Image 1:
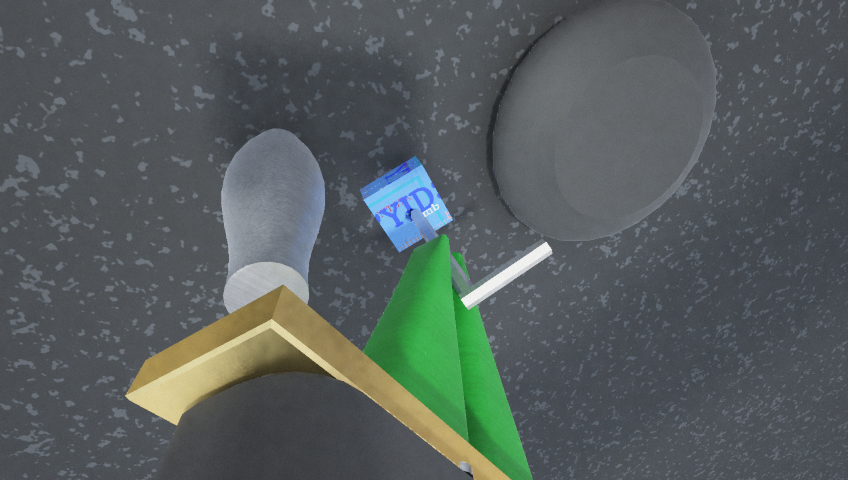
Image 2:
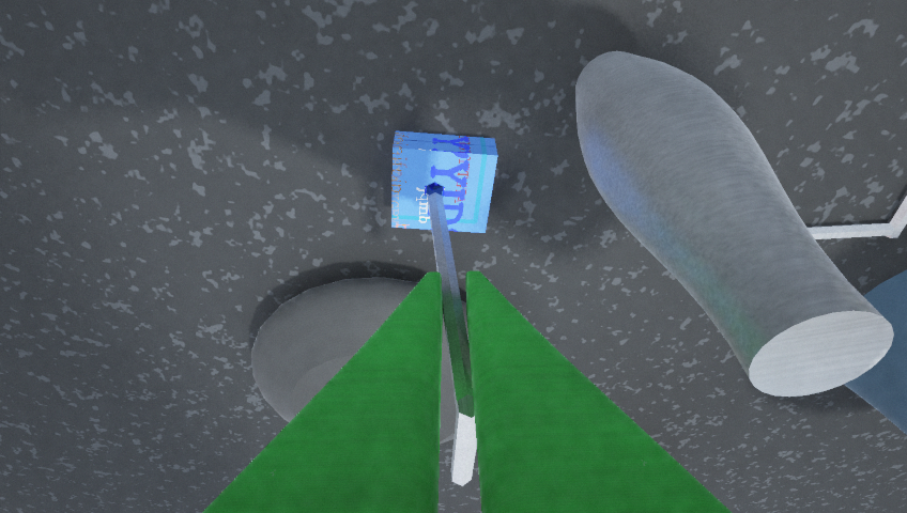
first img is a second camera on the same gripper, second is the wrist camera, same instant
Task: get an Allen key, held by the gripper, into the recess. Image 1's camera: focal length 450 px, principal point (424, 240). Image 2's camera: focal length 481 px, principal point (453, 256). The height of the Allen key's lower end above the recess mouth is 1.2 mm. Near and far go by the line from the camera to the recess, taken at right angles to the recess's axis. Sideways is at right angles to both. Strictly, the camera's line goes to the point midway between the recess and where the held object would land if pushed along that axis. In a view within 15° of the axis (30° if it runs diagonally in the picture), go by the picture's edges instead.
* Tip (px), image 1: (415, 213)
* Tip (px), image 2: (434, 198)
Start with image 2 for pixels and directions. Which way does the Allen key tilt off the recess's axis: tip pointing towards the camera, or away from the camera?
Towards
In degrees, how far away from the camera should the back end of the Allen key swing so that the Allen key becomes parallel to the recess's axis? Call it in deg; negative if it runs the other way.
-2
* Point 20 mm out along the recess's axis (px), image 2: (433, 234)
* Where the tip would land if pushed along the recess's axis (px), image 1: (414, 212)
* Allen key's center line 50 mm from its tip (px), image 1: (453, 271)
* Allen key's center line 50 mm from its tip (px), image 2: (457, 343)
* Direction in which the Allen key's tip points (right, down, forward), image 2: [-0.12, -0.65, 0.75]
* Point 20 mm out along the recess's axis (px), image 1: (424, 239)
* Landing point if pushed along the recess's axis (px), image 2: (434, 196)
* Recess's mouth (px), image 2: (434, 191)
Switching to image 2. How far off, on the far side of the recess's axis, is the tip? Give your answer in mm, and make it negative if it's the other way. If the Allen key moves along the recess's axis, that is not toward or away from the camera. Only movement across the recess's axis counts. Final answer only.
+1.7
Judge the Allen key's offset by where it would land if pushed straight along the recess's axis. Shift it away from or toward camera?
Toward
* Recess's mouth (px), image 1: (411, 215)
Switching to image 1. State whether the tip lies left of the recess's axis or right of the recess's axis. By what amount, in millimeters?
Right, 1.7 mm
